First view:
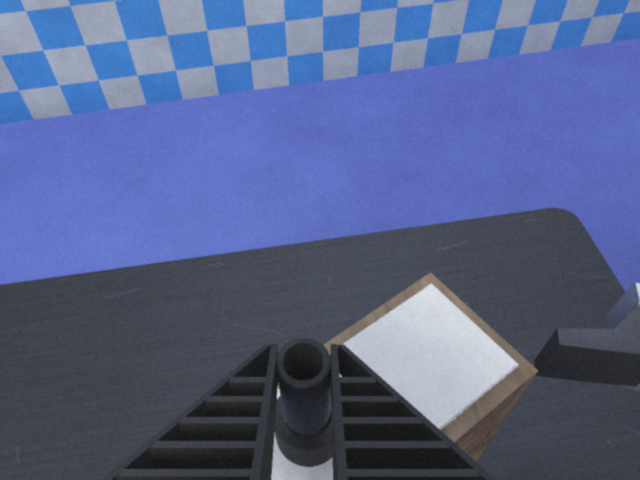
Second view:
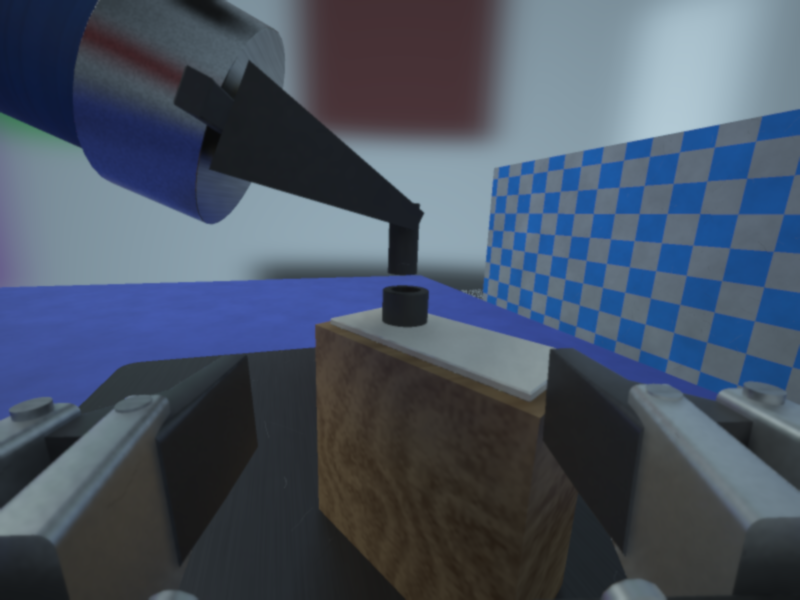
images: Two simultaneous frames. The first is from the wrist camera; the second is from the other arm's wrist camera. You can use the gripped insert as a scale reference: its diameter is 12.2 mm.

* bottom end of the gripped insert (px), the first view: (306, 410)
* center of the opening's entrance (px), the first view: (307, 414)
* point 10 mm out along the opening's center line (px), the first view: (306, 399)
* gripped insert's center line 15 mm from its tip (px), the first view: (304, 386)
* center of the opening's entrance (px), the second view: (405, 289)
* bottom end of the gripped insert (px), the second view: (402, 273)
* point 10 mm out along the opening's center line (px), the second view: (406, 265)
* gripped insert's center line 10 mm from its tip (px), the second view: (403, 248)
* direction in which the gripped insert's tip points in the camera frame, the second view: [-0.03, 0.97, 0.23]
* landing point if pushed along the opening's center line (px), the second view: (401, 289)
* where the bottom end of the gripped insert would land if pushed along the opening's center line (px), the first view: (307, 420)
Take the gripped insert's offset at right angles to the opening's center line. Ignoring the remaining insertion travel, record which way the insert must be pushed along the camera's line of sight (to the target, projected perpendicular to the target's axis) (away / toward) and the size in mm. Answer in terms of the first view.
Away, 1.7 mm
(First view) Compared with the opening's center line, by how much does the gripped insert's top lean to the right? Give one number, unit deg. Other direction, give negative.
0
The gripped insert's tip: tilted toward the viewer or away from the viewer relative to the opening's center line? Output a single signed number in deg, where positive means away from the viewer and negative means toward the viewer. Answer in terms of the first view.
0
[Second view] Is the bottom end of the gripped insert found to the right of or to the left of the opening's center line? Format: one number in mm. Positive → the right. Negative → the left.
-1.7
